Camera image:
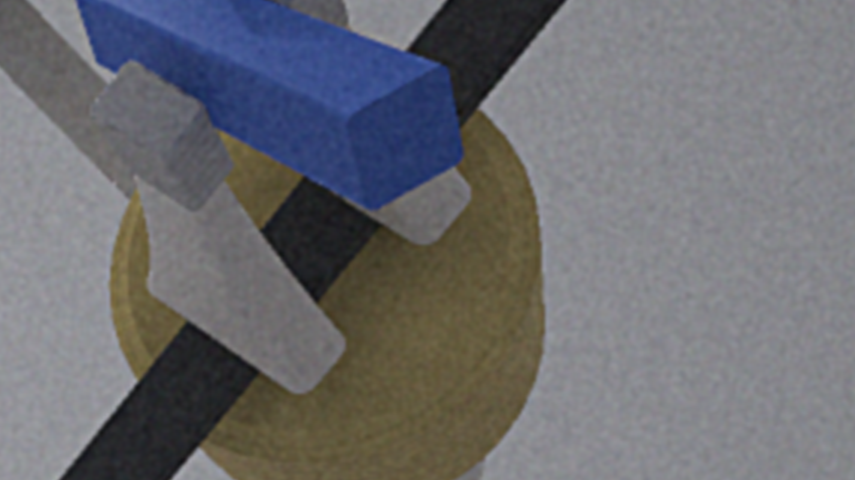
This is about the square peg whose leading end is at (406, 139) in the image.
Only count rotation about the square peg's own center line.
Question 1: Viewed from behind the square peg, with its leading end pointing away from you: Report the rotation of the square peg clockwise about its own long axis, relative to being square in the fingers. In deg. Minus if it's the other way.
-24
